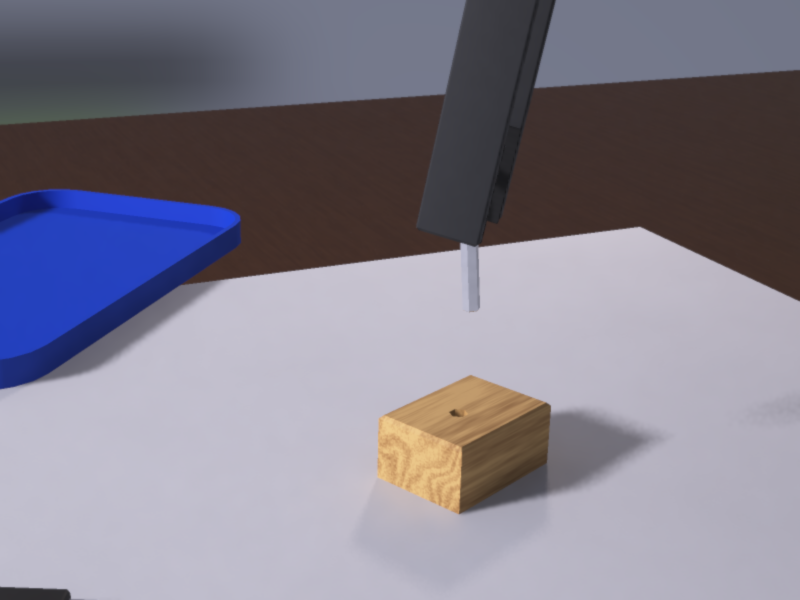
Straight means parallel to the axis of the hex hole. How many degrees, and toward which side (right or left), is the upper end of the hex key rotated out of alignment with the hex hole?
4° to the left
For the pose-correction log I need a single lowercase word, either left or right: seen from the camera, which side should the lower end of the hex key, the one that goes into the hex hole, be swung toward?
left
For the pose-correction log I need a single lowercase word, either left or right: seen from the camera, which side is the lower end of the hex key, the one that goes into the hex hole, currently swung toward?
right
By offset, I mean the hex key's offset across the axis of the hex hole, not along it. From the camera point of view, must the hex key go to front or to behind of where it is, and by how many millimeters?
To behind, 3.9 mm
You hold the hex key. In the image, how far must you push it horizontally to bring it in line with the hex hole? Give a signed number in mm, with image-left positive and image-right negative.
+2.4 mm
